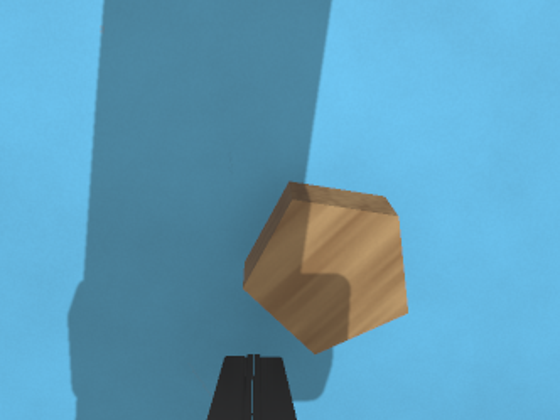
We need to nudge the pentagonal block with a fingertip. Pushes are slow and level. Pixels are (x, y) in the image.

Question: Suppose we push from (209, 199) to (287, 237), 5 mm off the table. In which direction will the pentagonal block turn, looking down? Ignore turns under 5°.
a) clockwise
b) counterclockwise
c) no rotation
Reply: c
